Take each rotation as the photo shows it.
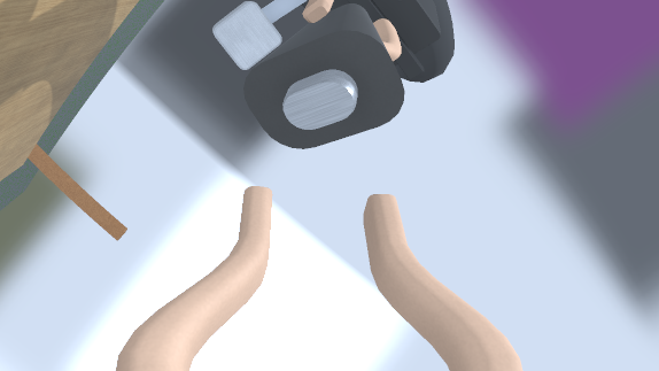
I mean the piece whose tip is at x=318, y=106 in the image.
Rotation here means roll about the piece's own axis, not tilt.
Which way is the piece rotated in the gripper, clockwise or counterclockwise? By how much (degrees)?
clockwise, 11°

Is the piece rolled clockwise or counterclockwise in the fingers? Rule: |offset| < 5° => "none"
clockwise
